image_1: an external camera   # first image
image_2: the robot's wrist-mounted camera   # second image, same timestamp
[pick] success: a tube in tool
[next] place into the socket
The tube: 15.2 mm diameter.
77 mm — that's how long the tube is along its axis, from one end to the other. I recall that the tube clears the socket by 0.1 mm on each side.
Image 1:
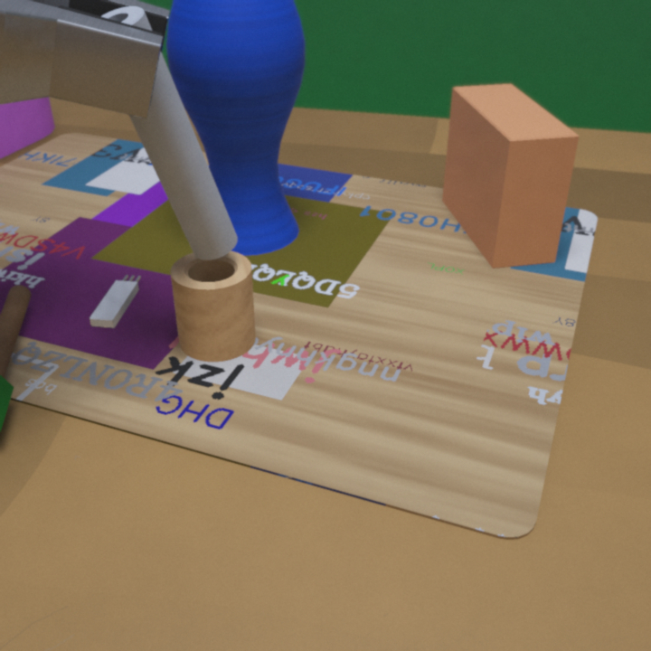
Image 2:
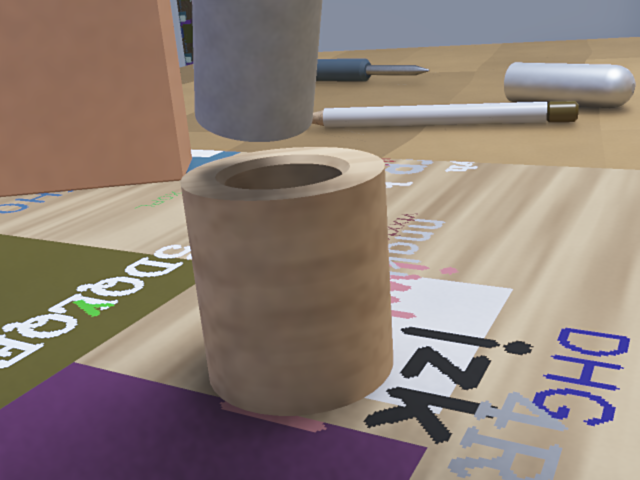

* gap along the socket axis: 7.2 mm
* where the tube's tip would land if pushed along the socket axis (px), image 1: [217, 263]
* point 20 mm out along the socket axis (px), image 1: [206, 213]
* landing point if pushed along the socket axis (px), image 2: [260, 168]
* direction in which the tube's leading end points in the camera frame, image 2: [-0.08, 0.82, 0.57]
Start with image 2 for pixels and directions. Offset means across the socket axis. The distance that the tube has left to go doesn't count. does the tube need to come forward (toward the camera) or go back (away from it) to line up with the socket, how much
forward, 2.2 mm
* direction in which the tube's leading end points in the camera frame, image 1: [0.24, 0.69, 0.68]
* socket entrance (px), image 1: [211, 268]
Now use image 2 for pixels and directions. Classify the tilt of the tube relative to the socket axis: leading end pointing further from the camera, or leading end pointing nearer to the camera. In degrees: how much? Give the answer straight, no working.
further, 15.9 degrees
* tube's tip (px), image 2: [254, 114]
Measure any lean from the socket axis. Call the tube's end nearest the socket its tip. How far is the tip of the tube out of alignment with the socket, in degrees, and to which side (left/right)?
7.5 degrees, left
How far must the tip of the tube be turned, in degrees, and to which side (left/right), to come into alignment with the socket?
7.5 degrees, right
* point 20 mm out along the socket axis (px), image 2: [267, 9]
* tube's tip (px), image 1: [215, 244]
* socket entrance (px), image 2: [282, 170]
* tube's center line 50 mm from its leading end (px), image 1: [156, 111]
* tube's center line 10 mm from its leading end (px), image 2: [256, 39]
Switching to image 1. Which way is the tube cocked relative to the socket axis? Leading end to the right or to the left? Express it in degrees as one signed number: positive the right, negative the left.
15.4
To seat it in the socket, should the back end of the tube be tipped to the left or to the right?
right
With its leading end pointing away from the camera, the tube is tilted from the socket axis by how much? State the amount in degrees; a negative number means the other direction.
8.4
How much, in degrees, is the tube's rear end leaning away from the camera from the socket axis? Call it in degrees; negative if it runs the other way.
-8.4
